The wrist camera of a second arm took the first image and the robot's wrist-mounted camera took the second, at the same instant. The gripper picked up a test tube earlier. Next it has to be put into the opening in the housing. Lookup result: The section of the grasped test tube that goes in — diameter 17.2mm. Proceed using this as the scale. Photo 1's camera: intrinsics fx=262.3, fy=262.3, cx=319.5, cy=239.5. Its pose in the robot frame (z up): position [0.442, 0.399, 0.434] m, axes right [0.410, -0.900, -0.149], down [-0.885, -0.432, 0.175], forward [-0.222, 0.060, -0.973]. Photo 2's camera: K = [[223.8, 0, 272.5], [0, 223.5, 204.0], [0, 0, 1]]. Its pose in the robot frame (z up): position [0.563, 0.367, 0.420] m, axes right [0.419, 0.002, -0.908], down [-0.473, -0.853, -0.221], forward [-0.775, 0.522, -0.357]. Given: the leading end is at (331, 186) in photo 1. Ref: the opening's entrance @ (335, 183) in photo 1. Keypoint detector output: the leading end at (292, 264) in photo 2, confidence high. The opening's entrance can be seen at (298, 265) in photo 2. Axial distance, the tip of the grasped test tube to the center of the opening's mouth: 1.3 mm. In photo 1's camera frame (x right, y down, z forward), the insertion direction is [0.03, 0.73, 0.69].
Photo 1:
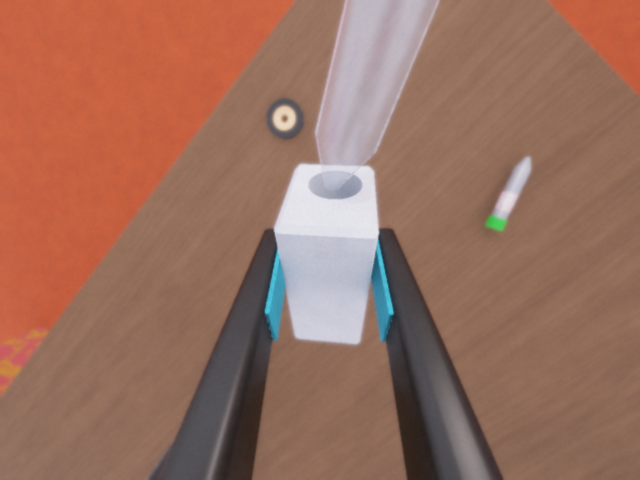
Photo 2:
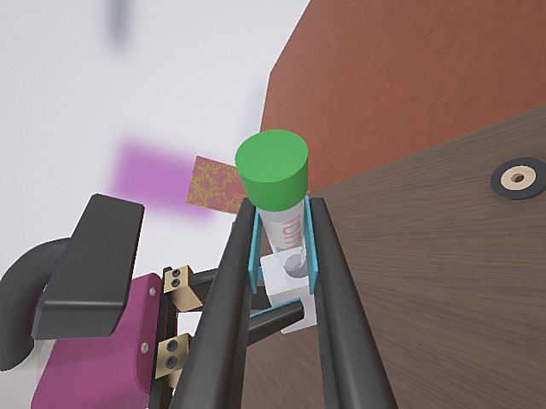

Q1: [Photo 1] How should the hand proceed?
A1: Tilt the test tube's tail end 15° left and 3° farther from the camera, pivoting on its leading end. Shift the test tube 1 mm right and 4 mm farther from the camera. Then slide it straight in.
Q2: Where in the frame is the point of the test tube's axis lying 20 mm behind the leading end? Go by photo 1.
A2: (351, 124)
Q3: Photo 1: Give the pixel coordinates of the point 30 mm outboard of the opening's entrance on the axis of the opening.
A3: (336, 78)
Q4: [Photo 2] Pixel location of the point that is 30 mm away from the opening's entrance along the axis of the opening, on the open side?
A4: (293, 234)
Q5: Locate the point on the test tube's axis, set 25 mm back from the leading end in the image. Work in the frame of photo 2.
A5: (289, 249)
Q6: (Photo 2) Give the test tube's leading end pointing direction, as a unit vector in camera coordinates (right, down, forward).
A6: [0.13, 0.55, 0.82]
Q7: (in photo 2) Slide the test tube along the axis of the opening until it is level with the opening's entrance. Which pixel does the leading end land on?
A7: (292, 265)
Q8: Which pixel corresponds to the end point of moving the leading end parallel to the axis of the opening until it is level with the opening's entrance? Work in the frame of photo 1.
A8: (331, 190)
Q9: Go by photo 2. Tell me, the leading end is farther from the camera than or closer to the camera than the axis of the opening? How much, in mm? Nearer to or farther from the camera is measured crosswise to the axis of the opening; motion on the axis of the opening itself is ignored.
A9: 0 mm
